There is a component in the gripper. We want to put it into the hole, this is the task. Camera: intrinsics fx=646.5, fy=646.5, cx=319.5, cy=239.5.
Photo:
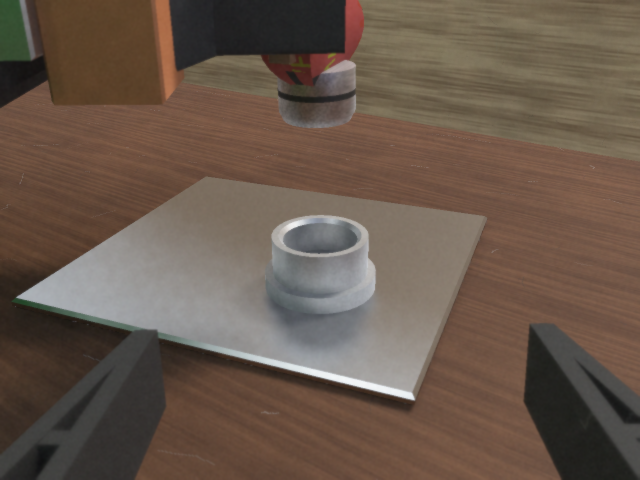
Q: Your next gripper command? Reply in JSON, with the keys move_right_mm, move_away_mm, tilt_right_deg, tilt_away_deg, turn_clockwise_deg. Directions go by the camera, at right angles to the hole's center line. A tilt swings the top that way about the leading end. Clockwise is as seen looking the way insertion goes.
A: {"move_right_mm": 0.5, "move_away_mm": 0.3, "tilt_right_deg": 1, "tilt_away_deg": 0, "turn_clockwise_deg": 0}

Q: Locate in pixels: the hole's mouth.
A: (320, 234)

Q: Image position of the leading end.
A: (317, 118)

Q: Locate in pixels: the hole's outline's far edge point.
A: (319, 219)

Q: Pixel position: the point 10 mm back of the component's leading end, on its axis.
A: (316, 73)

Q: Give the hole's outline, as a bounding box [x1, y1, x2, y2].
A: [282, 219, 357, 251]

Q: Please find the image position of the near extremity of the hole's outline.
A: (320, 251)

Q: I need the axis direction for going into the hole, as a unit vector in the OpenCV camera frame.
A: [0.01, 0.90, 0.44]

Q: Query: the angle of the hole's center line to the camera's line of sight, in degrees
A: 64°

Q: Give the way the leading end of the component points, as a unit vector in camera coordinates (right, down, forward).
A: [0.01, 0.90, 0.44]

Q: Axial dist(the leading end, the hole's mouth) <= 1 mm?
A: No

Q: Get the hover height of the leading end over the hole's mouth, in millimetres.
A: 29 mm

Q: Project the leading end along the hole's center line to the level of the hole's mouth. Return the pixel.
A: (318, 235)
